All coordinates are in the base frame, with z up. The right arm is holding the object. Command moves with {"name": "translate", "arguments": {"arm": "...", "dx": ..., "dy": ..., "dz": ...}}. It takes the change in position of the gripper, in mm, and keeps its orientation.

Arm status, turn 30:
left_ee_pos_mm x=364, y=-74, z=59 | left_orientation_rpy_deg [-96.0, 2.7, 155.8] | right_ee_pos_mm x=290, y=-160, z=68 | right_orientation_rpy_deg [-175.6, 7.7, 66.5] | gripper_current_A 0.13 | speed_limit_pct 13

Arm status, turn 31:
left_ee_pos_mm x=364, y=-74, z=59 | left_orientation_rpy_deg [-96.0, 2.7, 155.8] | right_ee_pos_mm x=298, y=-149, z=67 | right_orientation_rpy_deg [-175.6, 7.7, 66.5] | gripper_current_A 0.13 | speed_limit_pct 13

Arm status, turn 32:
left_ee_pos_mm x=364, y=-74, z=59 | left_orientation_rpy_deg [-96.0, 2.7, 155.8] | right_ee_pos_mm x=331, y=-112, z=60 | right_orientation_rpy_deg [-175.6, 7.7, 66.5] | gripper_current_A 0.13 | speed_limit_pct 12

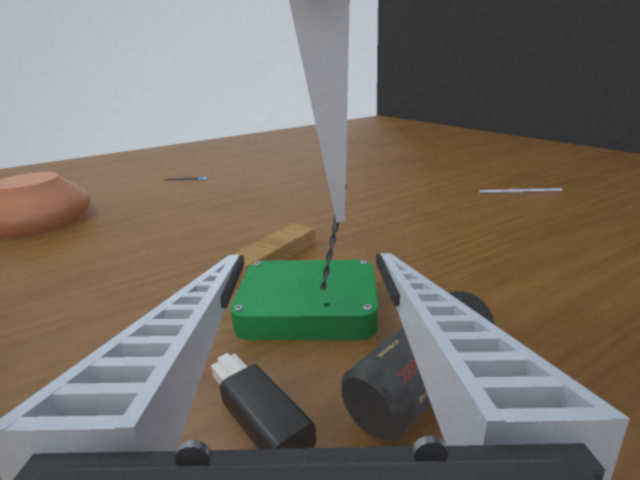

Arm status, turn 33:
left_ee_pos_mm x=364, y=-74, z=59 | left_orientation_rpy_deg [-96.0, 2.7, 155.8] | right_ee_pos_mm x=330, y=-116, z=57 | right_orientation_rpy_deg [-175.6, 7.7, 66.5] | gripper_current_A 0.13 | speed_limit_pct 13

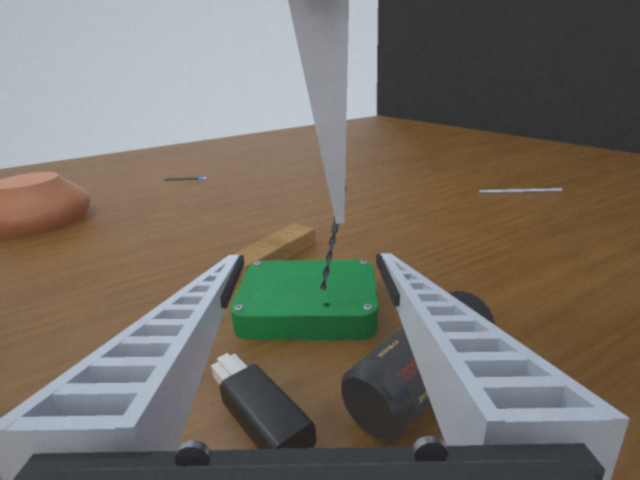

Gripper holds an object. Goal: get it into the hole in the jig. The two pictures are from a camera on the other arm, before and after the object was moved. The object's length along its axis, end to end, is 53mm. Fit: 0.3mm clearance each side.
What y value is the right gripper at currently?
-116

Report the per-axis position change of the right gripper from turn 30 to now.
x=40, y=44, z=-11

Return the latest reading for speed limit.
13%

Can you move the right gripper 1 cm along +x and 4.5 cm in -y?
{"name": "translate", "arguments": {"arm": "right", "dx": 10, "dy": -45, "dz": 0}}

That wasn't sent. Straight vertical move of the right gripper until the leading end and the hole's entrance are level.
{"name": "translate", "arguments": {"arm": "right", "dx": 0, "dy": 0, "dz": -9}}
